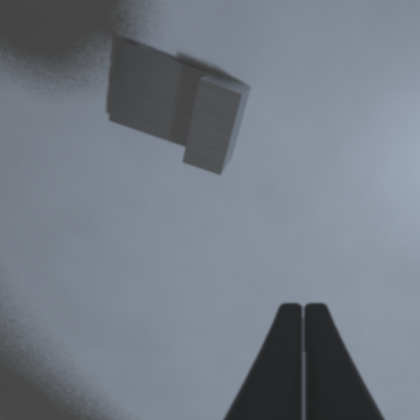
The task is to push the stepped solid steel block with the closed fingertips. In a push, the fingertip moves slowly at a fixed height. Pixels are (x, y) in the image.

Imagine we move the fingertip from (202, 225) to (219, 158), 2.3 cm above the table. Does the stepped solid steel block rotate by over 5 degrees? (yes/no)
yes

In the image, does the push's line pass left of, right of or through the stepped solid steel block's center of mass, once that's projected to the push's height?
Right of it

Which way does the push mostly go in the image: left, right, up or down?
up
